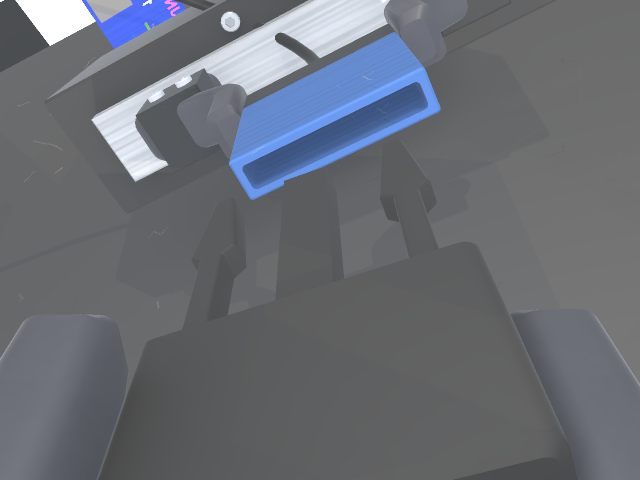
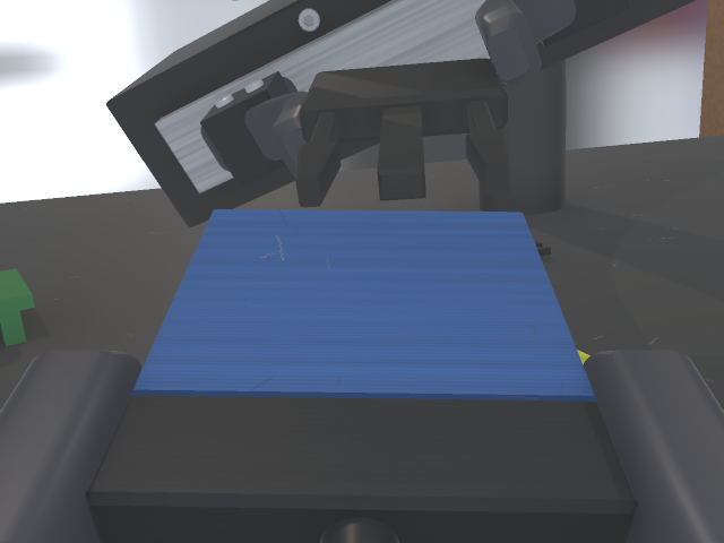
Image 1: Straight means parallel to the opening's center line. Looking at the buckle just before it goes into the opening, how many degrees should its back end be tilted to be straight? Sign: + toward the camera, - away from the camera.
+3°
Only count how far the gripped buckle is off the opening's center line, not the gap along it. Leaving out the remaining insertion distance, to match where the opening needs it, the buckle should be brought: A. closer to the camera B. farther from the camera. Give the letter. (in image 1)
A
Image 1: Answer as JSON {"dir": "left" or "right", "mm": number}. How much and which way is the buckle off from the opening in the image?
{"dir": "left", "mm": 4.1}
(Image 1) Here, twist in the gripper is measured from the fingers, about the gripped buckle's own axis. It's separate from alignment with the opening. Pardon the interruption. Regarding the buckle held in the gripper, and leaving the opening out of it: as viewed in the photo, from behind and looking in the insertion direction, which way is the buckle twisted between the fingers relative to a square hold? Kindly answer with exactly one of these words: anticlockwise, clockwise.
anticlockwise
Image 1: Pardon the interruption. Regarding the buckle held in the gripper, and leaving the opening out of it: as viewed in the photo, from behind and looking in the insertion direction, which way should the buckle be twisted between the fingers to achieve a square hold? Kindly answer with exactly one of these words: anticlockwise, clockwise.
clockwise
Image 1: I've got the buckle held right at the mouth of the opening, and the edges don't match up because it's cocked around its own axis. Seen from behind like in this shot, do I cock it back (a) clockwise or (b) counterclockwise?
b
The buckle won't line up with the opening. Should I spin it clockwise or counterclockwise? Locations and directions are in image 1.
Spin it 6° counterclockwise.
